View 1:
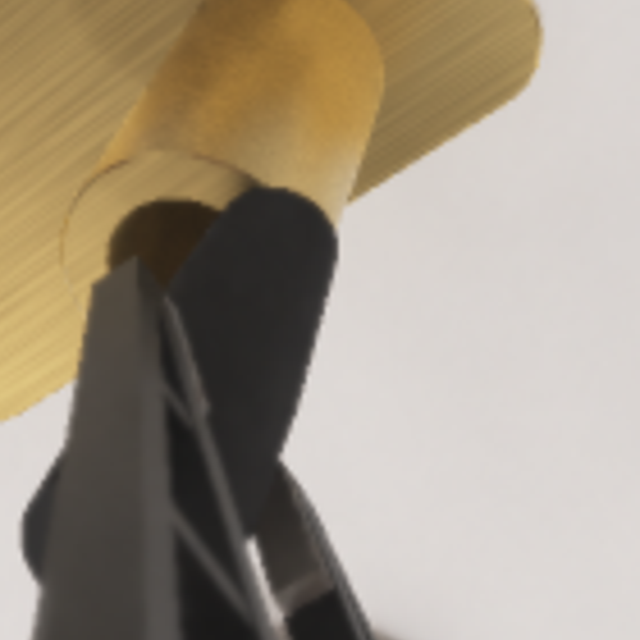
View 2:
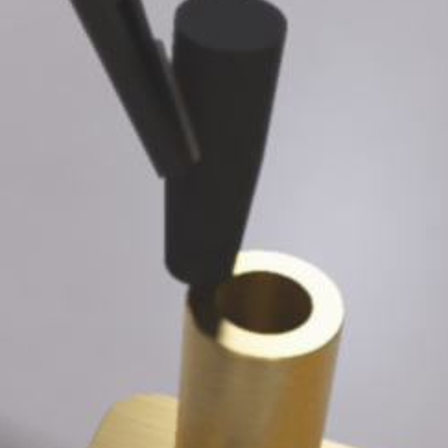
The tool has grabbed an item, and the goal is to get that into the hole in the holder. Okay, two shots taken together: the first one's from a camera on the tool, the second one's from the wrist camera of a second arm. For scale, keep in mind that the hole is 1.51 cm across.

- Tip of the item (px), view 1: (277, 241)
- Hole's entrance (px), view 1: (184, 270)
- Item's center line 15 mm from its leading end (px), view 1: (233, 334)
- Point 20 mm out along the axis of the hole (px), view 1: (125, 392)
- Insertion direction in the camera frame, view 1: [0.26, -0.55, 0.79]
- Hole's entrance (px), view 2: (264, 301)
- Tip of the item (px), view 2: (200, 262)
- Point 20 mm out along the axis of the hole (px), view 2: (277, 197)
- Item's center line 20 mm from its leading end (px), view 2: (213, 159)
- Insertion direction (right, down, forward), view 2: [-0.01, 0.78, 0.63]
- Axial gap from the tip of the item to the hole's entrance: 3 mm
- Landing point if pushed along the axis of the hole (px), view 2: (198, 278)
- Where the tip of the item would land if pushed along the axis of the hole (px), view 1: (284, 224)
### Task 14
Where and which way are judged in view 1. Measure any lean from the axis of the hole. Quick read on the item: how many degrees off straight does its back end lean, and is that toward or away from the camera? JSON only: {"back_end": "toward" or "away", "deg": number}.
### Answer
{"back_end": "away", "deg": 2}
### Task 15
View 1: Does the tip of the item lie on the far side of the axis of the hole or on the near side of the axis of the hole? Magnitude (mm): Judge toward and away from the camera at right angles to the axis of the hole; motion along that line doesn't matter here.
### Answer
9 mm to the near side
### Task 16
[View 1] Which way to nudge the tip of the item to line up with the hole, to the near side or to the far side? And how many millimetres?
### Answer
9 mm to the far side
